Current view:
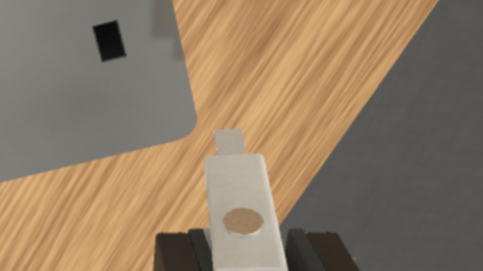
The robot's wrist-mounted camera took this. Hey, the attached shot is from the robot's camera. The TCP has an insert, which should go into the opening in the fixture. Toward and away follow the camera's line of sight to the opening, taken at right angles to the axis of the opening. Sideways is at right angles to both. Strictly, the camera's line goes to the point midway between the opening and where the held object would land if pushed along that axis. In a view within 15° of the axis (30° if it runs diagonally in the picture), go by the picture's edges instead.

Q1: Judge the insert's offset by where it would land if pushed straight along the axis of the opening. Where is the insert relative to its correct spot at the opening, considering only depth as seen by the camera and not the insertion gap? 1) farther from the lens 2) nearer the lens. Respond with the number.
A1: 1

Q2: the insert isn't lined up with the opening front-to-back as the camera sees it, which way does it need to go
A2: forward, toward the camera

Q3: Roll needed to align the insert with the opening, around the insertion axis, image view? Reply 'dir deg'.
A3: ccw 4.2

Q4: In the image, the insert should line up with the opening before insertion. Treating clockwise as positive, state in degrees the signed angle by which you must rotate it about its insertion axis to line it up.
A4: -4.2°

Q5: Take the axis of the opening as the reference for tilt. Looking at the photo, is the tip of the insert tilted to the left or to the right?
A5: To the right.

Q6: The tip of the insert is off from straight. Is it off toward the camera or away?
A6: away

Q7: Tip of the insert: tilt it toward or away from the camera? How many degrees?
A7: Toward, 5.5°

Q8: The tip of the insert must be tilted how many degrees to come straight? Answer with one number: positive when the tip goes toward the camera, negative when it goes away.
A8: +5.5°

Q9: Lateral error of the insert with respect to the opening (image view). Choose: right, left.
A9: Right
